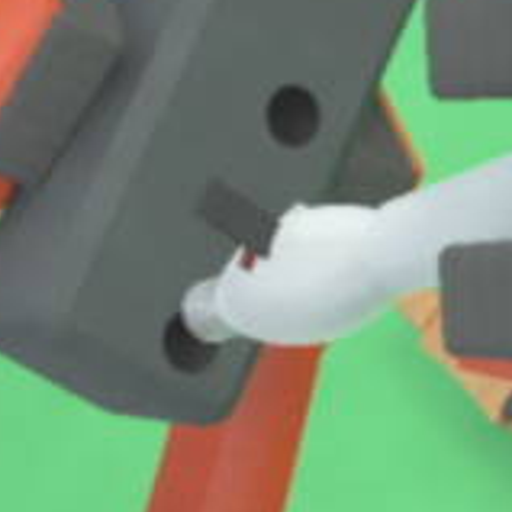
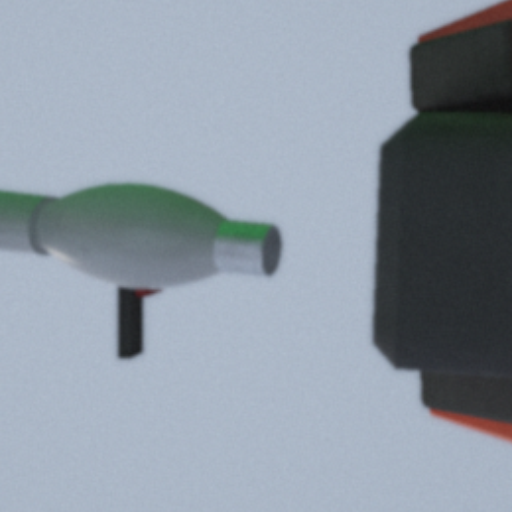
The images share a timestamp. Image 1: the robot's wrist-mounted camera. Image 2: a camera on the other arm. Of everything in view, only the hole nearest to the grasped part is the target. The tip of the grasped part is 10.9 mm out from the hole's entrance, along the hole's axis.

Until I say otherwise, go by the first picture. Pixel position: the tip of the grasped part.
(207, 312)

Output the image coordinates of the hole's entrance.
(191, 341)

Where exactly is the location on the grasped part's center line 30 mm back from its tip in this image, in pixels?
(419, 240)

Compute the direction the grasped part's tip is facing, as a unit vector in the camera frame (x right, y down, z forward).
[-0.53, 0.25, 0.81]

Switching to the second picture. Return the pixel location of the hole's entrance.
(379, 207)

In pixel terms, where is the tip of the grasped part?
(272, 251)

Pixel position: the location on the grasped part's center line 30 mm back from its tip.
(28, 223)

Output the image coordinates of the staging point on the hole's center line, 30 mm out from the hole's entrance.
(91, 195)

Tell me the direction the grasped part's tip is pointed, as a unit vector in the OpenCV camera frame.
[0.89, 0.10, -0.45]

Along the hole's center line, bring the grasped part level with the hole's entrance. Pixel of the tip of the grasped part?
(378, 256)

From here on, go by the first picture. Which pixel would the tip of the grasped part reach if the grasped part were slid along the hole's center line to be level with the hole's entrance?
(154, 310)

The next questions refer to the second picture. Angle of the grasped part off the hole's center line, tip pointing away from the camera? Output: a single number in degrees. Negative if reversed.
-15

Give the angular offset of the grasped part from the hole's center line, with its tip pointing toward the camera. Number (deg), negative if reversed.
15

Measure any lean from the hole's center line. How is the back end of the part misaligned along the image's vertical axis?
Tilted up

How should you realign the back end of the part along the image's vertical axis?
Tilt it down

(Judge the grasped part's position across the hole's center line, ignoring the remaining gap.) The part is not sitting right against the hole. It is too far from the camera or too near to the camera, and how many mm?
Too far from the camera, by 1 mm.

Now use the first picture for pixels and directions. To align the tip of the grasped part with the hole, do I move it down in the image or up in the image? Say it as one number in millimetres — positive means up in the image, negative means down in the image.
-3
